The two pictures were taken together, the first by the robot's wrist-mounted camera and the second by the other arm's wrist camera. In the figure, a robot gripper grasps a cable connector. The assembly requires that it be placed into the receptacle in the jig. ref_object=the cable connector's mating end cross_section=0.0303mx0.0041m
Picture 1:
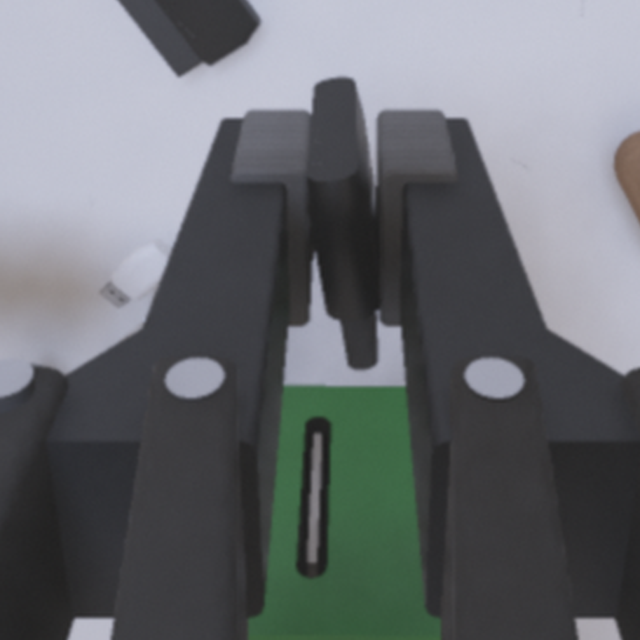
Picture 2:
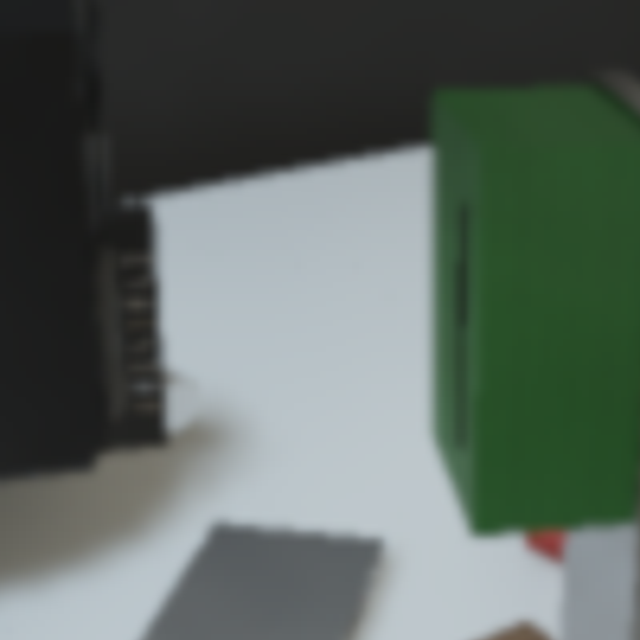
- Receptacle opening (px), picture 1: (315, 489)
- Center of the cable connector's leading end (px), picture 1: (361, 297)
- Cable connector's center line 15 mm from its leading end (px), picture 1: (346, 202)
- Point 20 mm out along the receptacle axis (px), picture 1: (313, 383)
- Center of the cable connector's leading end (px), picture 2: (159, 327)
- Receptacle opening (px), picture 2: (461, 329)
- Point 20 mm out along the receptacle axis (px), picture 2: (288, 339)
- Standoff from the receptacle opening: 34.7 mm
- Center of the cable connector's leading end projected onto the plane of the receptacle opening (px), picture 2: (451, 310)
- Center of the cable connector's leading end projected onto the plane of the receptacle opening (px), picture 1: (359, 489)
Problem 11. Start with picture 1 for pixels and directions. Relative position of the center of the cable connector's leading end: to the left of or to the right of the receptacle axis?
Right
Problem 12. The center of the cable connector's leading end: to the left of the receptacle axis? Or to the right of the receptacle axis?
Right
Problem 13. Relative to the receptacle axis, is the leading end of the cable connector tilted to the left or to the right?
Right
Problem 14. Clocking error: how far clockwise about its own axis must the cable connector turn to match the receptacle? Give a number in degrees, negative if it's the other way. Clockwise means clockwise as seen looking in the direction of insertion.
0
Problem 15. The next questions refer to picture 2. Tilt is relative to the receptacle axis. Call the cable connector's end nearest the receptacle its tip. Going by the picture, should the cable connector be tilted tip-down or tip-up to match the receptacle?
tip-down
